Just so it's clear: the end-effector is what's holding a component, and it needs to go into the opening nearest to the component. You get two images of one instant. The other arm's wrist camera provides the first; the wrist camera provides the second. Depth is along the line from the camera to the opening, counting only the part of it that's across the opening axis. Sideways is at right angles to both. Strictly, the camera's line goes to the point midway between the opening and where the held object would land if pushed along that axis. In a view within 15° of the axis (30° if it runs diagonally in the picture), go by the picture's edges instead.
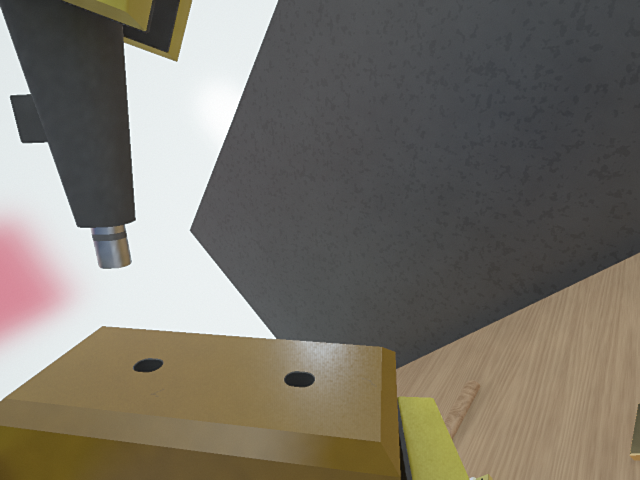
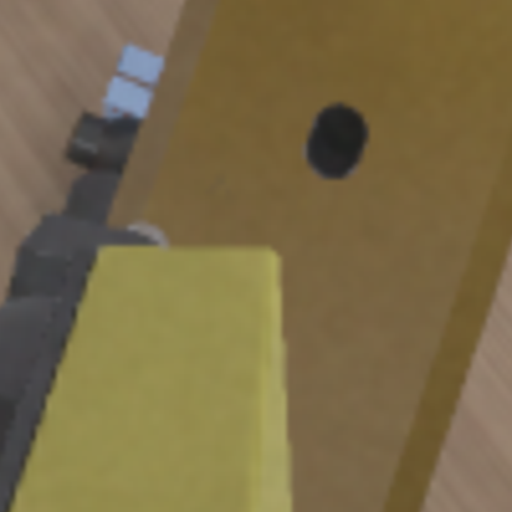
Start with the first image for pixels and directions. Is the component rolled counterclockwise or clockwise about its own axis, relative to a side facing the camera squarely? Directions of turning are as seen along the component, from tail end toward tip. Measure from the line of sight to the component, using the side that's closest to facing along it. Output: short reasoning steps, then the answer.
Across its tip, its midline runs from (100,265) to (130,264)
Square to the camera, that would run from (98,268) to (132,262)
So it's rolled about 33° clockwise
Answer: clockwise
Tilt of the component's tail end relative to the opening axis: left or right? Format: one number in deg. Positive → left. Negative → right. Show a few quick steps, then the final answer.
Tip at (115,265)
20 mm back along its center line: (82,103)
If it were straight, that would be at (83,102)
The difference has a component of 0.4 px left
At about 10.07 px/mm, that's 0.4 / 10.07 = 0.0 mm
Its tail end leans asin(0.0 / 20) = 0° that way
Answer: 0
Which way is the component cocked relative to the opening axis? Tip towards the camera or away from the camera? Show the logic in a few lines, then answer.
Tip at (115,265)
20 mm back along its center line: (82,103)
If it were straight, that would be at (83,102)
The difference has a component of 0.3 px away from the camera
At about 0.49 px/mm, that's 0.3 / 0.49 = 0.6 mm
Its tail end leans asin(0.6 / 20) = 2° that way, so its tip points towards the camera
Answer: towards
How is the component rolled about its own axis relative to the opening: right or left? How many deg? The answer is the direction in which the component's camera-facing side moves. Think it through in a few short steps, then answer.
Across its tip, its midline runs from (100,265) to (130,264)
Matched to the opening, that would run from (102,264) to (129,265)
So it's rolled about 7° right
Answer: right, 7°
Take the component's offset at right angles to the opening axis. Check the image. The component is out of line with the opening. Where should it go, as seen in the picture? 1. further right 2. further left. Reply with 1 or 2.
1
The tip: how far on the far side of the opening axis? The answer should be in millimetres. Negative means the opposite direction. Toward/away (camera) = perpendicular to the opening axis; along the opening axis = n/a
-7.7
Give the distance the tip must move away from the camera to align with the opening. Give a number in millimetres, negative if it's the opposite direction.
7.7
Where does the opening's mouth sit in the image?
(148,365)
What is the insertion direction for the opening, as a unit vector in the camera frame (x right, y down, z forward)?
[0.02, 0.95, 0.30]
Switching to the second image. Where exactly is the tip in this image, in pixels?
(139,260)
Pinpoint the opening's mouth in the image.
(336,141)
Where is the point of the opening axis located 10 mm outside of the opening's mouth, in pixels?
(313,186)
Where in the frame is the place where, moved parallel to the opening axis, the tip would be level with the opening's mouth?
(216,155)
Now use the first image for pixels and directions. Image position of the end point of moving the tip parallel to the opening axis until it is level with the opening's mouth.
(142,396)
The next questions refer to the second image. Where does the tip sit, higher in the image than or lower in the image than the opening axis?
lower
